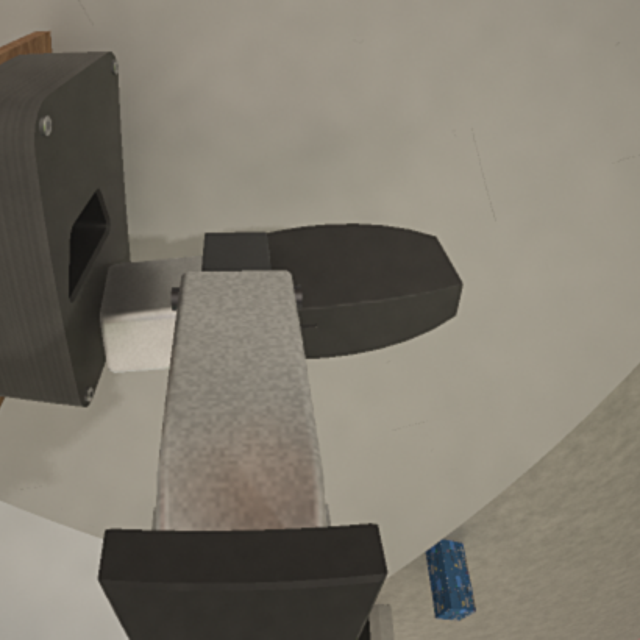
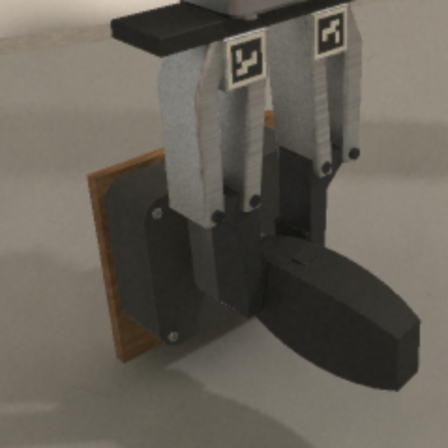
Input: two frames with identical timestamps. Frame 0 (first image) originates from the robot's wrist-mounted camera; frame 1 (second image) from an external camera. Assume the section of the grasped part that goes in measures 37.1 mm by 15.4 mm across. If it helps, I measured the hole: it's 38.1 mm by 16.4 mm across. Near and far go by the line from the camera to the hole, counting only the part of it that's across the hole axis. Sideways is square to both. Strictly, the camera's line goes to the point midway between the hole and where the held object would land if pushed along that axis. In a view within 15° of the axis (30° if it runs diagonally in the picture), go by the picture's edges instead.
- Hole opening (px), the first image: (89, 236)
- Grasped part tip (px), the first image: (110, 308)
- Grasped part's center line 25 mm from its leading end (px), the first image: (196, 300)
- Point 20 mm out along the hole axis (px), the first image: (160, 239)
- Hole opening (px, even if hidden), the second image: (242, 225)
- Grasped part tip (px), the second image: (205, 241)
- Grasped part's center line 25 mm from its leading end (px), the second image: (250, 266)
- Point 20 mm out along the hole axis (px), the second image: (273, 240)
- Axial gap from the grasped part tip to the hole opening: 4.7 mm
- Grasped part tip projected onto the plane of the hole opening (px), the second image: (198, 237)
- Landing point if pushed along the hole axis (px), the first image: (94, 307)

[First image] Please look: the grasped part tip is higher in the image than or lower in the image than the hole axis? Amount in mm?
19.7 mm lower

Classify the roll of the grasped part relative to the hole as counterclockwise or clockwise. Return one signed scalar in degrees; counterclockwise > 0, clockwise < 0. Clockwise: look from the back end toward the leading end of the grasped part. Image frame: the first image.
4.9

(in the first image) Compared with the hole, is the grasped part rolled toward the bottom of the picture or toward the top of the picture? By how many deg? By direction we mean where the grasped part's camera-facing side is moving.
4.9° down

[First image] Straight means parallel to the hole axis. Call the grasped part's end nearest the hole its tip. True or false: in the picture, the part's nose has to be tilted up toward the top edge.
True

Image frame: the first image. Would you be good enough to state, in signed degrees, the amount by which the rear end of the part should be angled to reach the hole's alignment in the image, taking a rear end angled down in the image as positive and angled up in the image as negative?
+9.0°

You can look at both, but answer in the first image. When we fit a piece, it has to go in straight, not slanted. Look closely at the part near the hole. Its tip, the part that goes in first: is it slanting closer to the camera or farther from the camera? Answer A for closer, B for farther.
A

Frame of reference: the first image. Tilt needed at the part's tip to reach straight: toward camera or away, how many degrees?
Away, 2.3°

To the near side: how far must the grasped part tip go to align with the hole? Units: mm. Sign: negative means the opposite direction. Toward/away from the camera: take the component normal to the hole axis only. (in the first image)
9.4
